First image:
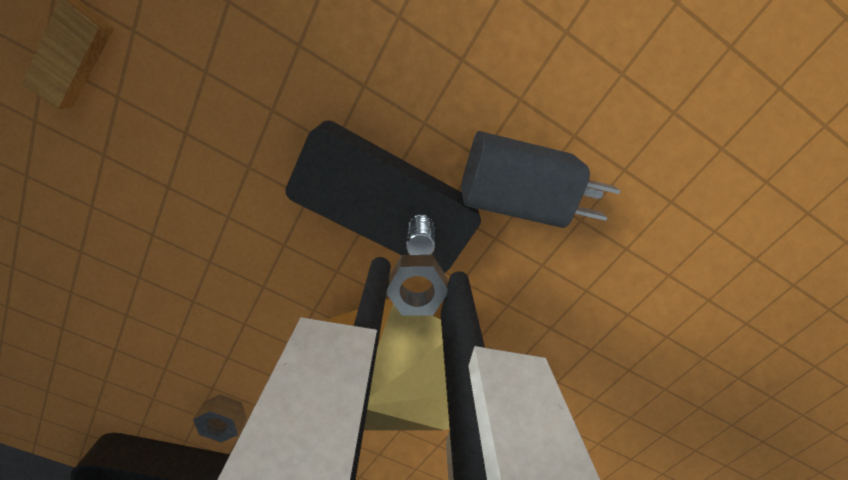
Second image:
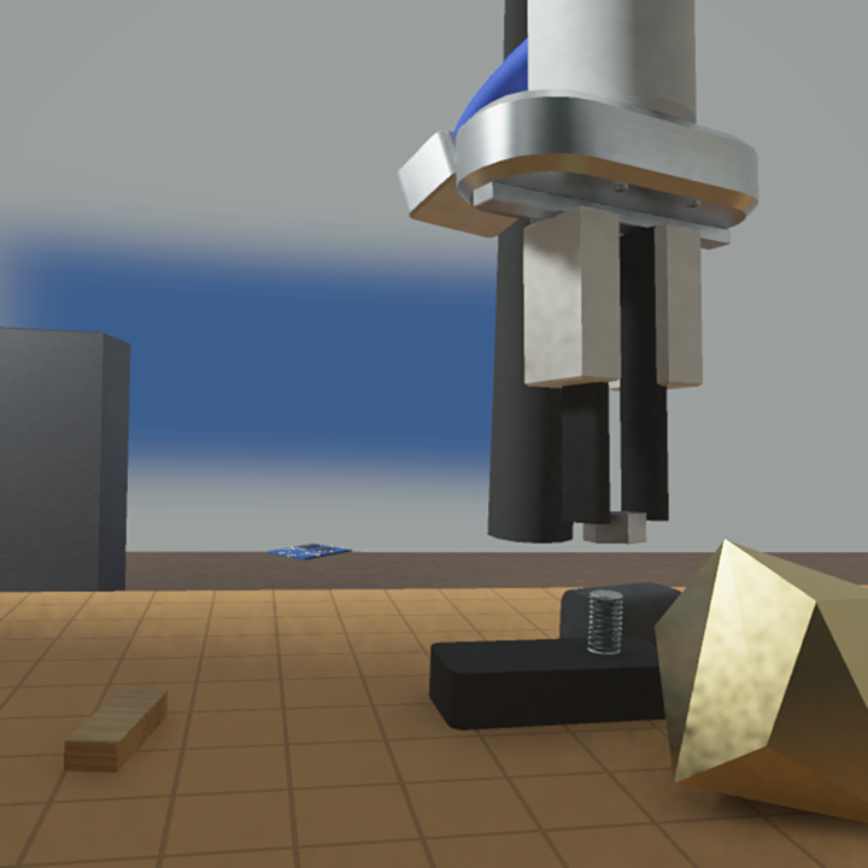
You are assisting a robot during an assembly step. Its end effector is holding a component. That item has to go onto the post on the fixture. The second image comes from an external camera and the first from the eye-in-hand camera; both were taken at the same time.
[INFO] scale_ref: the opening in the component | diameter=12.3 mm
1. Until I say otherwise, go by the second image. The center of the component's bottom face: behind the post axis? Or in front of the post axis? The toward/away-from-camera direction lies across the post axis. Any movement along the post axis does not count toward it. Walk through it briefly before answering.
The second image: leading end at (614, 541), post at (606, 593)
The first image: leading end at (417, 278), post at (420, 247)
Let g be the gap along the axis, d the offset away from the second image's camera, and s the offset to the right in the second image
s ≈ 2.0 mm
In the second image it looks 18.5 mm out along the axis: 0.98 g + 0.21 d = 18.5
In the first image it looks -0.4 mm across the axis (right is positive): 0.79 d + 0.62 s = -0.4
Solving: g = 19.3 mm, d = -2.1 mm
Answer: in front
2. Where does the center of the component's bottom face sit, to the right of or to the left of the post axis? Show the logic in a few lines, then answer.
Leading end at (614, 541), post at (606, 593)
Gap along the axis ≈ 19.4 mm
Pushed straight on, it lands at (611, 595)
Its miss has a component of 5.7 px to the right
Scale that way ≈ 2.86 px/mm
Offset = 5.7 / 2.86 = 2.0 mm
Answer: right
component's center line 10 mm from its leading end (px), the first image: (417, 291)
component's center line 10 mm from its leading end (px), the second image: (614, 513)
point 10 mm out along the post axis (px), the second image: (607, 566)
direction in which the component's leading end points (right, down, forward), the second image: [0.00, 1.00, -0.04]
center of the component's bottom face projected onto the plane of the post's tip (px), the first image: (418, 253)
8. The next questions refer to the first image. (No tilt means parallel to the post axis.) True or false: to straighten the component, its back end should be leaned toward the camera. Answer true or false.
false
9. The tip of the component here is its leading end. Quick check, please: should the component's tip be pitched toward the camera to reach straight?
Yes
